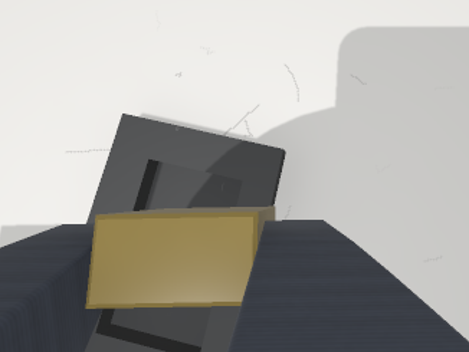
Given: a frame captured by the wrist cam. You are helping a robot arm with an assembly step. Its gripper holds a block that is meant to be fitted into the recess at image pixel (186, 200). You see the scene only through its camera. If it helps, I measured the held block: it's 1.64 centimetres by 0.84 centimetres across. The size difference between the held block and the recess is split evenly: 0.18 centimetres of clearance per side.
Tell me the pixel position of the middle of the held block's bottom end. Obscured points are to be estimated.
(220, 237)
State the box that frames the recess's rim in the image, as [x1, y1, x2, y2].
[129, 158, 242, 243]
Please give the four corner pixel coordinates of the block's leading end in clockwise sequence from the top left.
(169, 211), (272, 209), (272, 264), (166, 266)
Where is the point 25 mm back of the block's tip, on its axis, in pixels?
(178, 256)
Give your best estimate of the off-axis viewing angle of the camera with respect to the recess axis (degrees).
14°
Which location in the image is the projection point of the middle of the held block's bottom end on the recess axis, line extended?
(144, 202)
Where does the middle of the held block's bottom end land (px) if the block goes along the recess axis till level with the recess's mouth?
(244, 226)
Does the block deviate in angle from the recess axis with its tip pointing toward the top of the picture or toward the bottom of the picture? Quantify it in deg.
0°
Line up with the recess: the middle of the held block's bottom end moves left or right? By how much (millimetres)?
left, 11.8 mm
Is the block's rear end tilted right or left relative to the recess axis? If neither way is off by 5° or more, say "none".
none
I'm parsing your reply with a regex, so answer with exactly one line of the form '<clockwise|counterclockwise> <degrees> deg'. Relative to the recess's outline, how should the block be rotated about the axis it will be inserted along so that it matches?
clockwise 13 deg
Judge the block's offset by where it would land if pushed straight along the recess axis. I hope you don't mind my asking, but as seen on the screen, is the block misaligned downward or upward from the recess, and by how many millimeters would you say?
Downward, 4.9 mm
